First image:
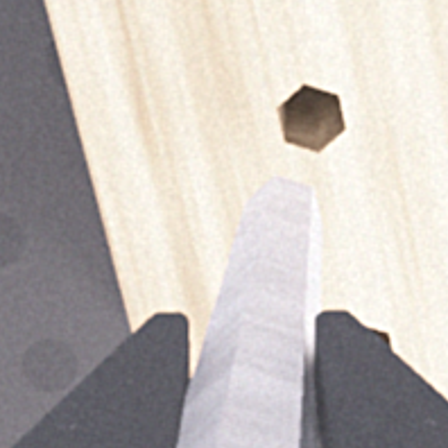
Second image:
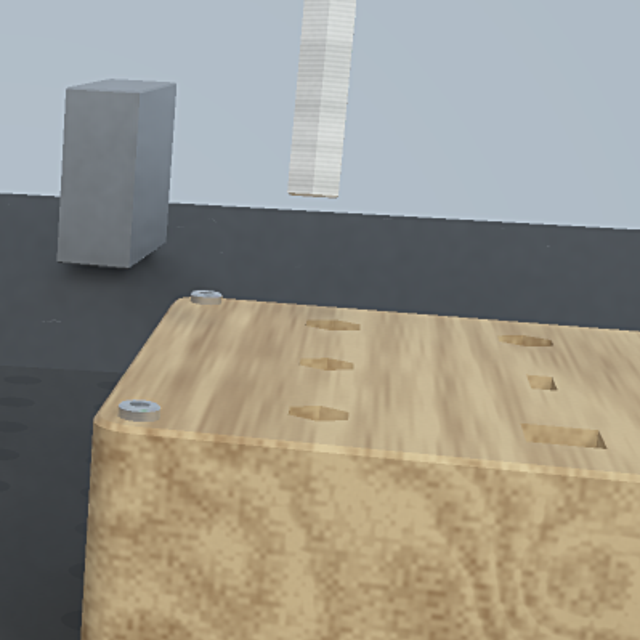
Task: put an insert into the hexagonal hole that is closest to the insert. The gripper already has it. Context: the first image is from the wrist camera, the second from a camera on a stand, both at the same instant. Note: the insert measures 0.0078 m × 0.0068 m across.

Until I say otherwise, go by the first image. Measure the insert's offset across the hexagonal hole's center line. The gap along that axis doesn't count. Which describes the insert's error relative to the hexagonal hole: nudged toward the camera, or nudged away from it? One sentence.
It's nudged away from the camera.
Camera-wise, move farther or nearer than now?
Nearer
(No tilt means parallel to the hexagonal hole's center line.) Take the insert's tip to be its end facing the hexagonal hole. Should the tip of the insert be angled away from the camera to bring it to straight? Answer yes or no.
no
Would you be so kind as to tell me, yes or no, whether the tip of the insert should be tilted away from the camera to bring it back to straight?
No
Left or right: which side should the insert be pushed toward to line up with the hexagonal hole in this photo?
right
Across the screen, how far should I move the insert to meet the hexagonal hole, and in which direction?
3.4 mm to the right
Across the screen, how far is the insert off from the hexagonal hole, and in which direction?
3.4 mm to the left
